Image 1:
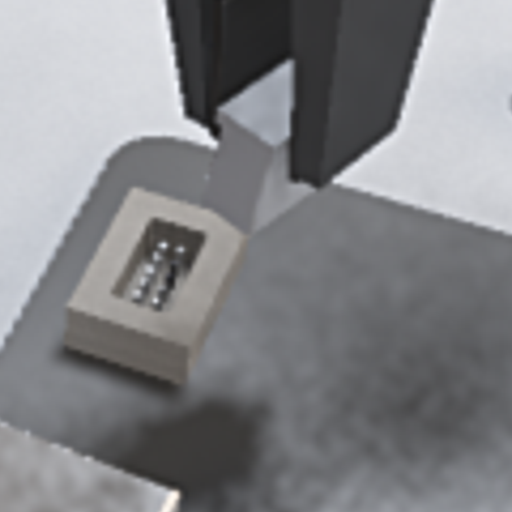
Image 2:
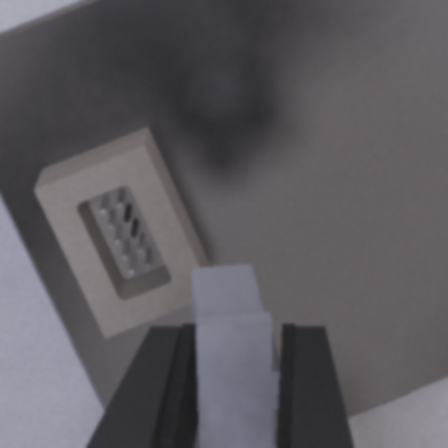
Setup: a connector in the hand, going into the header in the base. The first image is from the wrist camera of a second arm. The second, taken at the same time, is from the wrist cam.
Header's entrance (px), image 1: (160, 264)
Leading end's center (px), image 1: (265, 190)
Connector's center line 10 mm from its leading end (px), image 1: (282, 132)
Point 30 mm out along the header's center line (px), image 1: (181, 94)
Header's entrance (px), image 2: (124, 243)
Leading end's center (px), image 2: (223, 325)
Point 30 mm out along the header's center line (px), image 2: (102, 359)
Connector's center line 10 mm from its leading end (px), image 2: (230, 367)
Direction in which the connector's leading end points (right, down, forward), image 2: [-0.16, -0.16, 0.97]
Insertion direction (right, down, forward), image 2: [-0.08, -0.19, 0.98]
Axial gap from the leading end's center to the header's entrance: 23 mm
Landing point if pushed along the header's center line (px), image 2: (223, 240)
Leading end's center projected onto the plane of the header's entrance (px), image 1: (243, 321)
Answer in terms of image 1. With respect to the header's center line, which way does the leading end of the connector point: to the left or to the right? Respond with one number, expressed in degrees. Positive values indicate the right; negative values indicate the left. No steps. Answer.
-5
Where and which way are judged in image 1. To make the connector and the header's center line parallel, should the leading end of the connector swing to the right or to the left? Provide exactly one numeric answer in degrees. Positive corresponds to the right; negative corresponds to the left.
5
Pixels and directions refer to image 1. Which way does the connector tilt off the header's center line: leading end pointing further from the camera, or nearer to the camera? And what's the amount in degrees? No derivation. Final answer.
1 degree further
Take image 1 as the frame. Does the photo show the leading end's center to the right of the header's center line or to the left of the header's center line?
Right
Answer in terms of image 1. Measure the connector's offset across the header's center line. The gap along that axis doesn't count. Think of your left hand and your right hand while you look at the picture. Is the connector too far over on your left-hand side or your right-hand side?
It's too far over on the right-hand side.
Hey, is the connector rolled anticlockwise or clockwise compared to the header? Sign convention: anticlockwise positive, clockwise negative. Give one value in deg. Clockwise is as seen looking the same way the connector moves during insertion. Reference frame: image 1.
-21
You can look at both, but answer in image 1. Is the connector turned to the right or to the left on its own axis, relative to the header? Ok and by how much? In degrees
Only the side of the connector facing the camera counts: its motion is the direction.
21 degrees left
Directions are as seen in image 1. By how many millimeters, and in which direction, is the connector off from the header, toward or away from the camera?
8 mm toward the camera
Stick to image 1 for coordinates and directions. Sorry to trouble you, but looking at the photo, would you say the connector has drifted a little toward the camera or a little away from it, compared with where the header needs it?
toward
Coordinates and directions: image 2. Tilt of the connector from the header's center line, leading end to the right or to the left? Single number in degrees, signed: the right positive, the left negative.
-5
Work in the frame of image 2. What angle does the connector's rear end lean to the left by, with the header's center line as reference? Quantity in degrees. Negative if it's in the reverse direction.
-5
